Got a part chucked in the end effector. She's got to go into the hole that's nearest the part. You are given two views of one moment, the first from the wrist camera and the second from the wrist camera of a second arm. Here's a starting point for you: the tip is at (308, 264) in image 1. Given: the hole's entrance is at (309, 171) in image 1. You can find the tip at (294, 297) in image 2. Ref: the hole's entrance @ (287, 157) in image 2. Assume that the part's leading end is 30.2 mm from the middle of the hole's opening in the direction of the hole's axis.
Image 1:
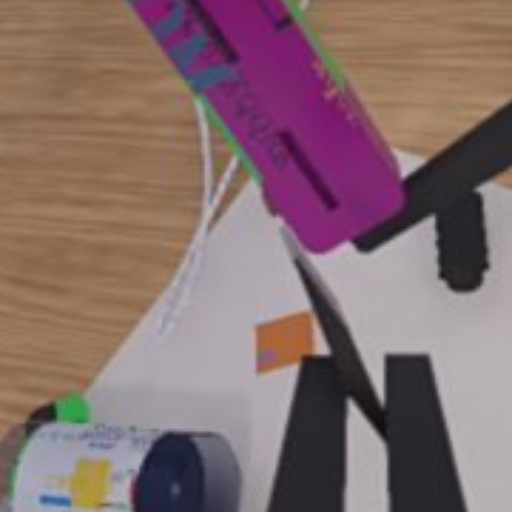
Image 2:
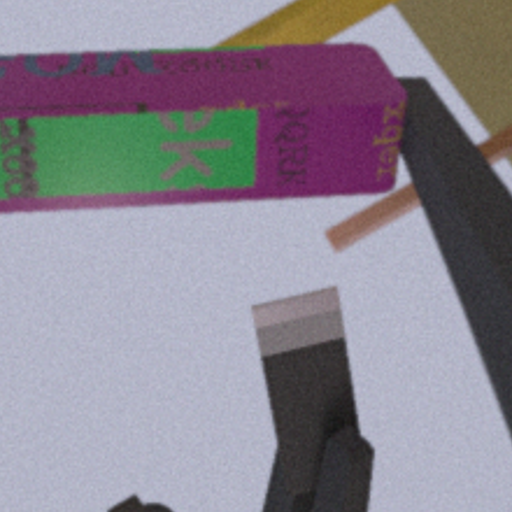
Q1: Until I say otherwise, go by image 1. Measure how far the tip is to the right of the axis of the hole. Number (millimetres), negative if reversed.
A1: 0.5

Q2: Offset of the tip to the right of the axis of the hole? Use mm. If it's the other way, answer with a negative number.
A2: 0.5

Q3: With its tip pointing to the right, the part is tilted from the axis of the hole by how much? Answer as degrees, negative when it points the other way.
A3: -13

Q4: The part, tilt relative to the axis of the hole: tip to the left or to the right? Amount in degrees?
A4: left, 13°

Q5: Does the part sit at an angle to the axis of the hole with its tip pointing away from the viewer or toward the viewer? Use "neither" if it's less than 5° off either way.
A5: neither

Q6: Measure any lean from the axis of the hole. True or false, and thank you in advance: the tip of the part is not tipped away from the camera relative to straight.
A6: True
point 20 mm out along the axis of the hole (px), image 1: (307, 216)
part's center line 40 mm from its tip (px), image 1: (375, 424)
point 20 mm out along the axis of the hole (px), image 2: (281, 257)
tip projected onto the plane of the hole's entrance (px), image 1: (311, 191)

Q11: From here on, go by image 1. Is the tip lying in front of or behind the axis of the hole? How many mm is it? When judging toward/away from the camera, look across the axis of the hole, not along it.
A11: behind, 3.6 mm

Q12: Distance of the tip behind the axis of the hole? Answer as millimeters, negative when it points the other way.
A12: 3.6
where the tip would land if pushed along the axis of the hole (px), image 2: (304, 151)

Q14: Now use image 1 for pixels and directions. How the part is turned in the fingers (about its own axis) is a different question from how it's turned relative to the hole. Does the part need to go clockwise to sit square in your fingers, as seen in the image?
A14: Yes

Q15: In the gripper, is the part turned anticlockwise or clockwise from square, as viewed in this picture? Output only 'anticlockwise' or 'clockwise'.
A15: anticlockwise
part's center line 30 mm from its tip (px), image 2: (318, 435)

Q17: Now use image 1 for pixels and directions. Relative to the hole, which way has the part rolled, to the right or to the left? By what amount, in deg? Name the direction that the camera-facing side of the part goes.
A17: right, 2°

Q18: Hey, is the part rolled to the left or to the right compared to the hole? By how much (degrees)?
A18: right, 2°
